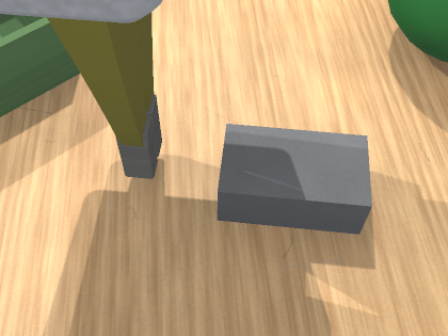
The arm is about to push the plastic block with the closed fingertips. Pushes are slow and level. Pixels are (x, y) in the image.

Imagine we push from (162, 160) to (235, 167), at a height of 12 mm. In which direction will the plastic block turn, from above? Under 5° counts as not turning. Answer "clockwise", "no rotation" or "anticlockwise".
no rotation
